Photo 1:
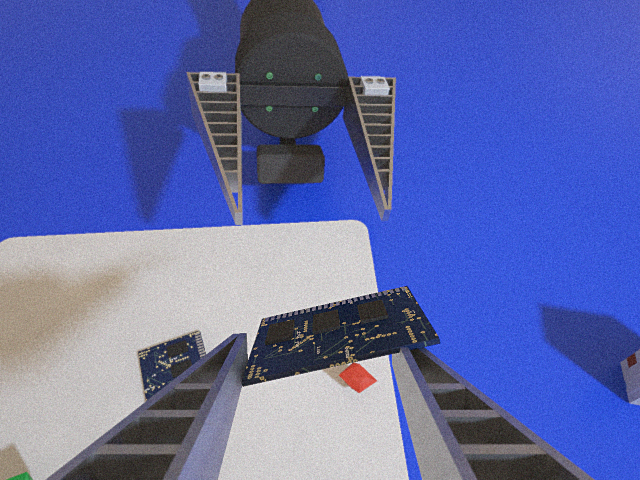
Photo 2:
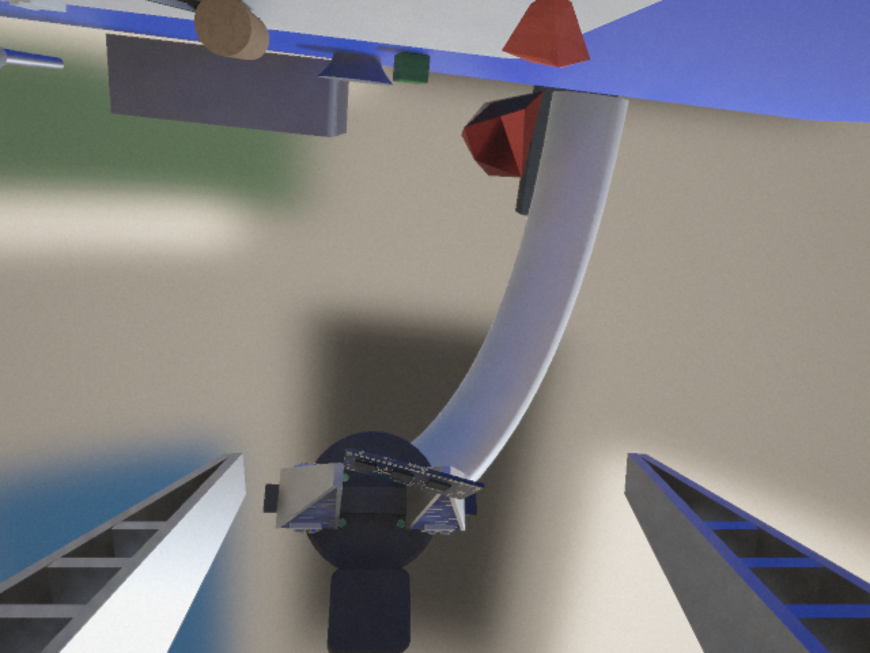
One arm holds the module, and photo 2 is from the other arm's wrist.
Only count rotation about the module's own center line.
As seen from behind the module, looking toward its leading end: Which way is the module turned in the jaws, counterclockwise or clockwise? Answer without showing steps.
counterclockwise
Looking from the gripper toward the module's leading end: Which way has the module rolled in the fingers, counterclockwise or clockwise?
counterclockwise
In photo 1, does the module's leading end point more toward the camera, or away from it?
away
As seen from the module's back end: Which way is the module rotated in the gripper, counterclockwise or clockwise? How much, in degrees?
counterclockwise, 13°
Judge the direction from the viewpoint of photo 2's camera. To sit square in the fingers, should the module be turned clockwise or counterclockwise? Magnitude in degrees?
counterclockwise, 13°
